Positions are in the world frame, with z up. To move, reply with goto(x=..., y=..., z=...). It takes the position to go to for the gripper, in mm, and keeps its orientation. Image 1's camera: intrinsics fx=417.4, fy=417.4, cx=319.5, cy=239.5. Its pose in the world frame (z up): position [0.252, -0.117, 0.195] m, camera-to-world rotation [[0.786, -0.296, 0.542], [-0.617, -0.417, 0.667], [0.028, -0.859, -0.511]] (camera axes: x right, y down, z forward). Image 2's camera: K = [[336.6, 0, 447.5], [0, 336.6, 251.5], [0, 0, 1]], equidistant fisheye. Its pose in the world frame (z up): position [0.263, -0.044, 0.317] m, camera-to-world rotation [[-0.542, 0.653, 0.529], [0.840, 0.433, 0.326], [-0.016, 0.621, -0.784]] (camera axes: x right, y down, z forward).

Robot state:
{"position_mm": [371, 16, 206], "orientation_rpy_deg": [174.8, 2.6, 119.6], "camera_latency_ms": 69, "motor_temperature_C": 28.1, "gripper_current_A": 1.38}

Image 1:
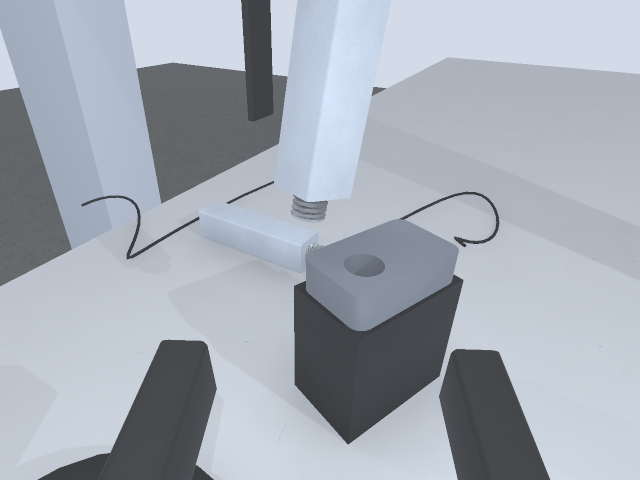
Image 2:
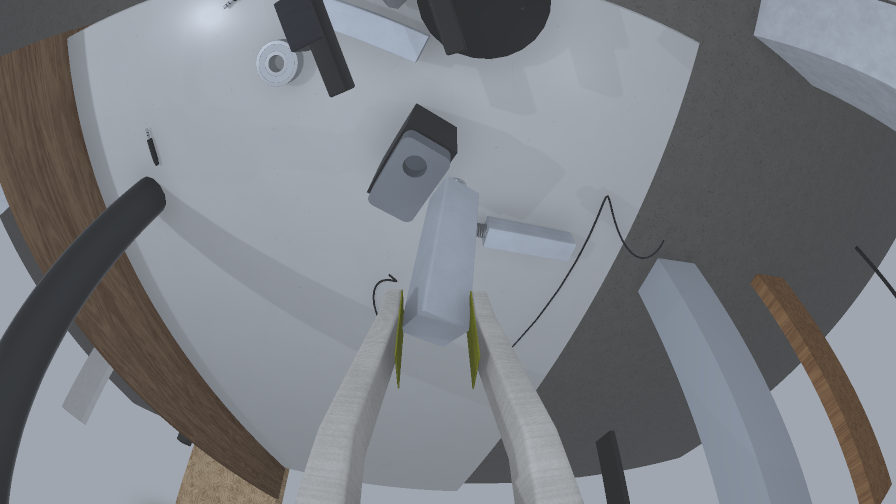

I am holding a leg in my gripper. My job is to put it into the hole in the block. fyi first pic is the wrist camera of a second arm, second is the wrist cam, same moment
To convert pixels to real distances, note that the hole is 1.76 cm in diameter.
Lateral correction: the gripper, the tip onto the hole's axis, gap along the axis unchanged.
goto(x=379, y=-13, z=206)
